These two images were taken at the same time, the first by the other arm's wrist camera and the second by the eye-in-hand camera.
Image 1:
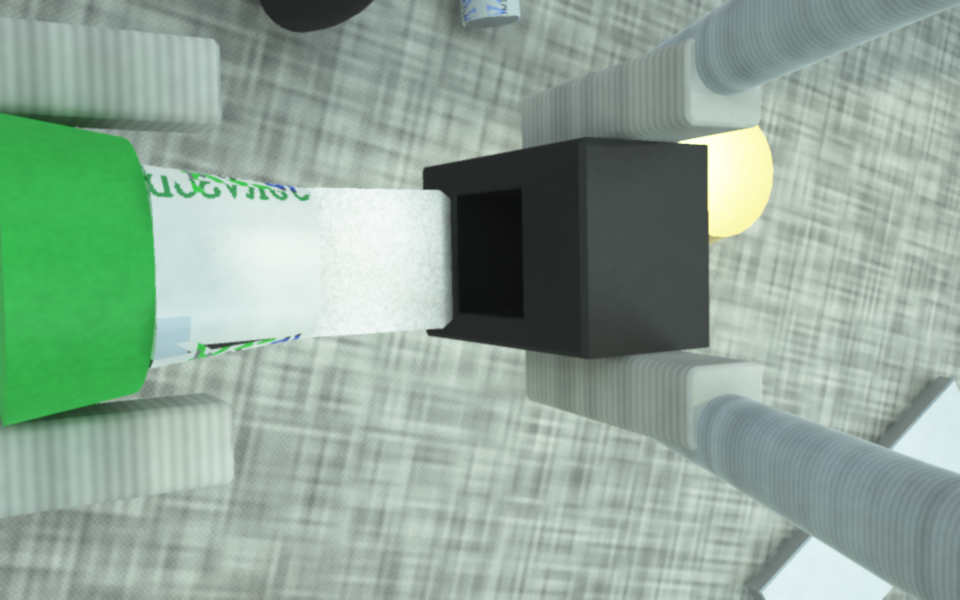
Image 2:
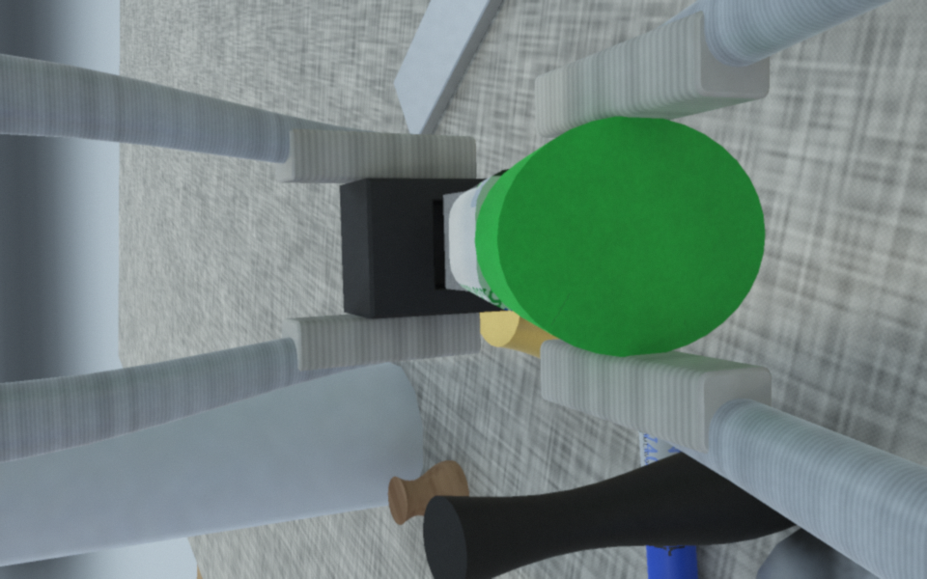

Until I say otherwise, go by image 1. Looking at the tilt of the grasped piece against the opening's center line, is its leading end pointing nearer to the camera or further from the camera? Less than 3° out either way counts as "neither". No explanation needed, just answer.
neither
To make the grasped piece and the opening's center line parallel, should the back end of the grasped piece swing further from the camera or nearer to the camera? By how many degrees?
Nearer, 2°
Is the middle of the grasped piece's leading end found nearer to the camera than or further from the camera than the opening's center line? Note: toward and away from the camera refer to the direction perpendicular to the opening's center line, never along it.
Nearer
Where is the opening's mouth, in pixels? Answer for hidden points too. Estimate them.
(486, 253)
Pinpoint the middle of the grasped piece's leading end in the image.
(424, 259)
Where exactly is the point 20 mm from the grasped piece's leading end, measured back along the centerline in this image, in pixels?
(275, 262)
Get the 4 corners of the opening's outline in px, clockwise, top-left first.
(455, 196), (520, 187), (522, 318), (457, 312)
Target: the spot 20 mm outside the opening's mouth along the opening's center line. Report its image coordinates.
(356, 256)
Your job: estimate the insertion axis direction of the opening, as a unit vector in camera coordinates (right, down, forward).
[0.85, -0.04, 0.52]
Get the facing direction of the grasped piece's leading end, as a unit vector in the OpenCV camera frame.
[0.87, -0.04, 0.50]
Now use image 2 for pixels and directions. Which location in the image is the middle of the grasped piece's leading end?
(482, 241)
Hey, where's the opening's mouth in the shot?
(475, 243)
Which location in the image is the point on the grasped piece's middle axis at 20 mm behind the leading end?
(534, 239)
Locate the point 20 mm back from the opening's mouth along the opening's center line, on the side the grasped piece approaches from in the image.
(519, 242)
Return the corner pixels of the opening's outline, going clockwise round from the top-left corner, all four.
(433, 200), (513, 199), (515, 285), (435, 289)
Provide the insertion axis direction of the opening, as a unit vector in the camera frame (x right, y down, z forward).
[-0.38, -0.04, 0.92]
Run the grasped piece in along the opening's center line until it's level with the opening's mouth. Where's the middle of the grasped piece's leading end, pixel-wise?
(458, 241)
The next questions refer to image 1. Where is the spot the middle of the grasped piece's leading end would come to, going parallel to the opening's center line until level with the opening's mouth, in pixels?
(500, 257)
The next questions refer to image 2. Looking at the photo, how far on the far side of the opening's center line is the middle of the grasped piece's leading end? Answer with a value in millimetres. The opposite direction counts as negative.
-4
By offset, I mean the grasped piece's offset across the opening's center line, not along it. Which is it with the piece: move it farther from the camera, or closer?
Move it farther from the camera, 4 mm.
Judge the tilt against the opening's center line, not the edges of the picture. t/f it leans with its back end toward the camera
false
